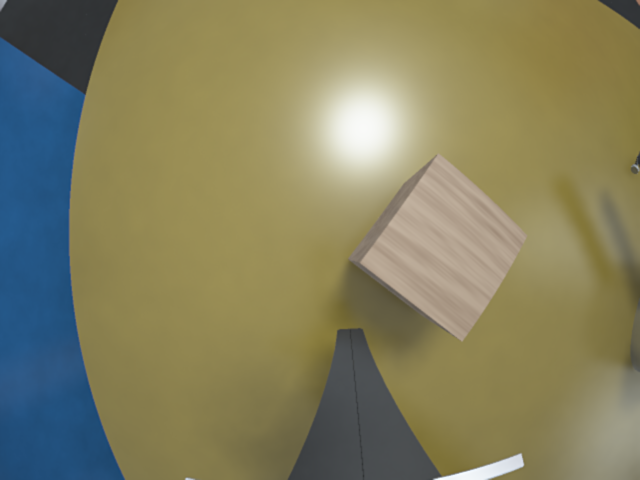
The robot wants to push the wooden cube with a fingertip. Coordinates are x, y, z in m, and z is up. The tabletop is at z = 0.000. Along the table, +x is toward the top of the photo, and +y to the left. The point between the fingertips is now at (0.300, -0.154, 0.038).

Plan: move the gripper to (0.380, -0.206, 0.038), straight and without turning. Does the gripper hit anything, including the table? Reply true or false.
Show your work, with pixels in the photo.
Path of the gripper's tip: (349, 331) to (453, 159)
Height above the table: 0.038 m to 0.038 m
After 0.022 m, a finger hits the wooden cube at (390, 286).
Answer: true

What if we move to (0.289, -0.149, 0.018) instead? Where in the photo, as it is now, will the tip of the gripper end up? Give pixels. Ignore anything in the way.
(334, 341)
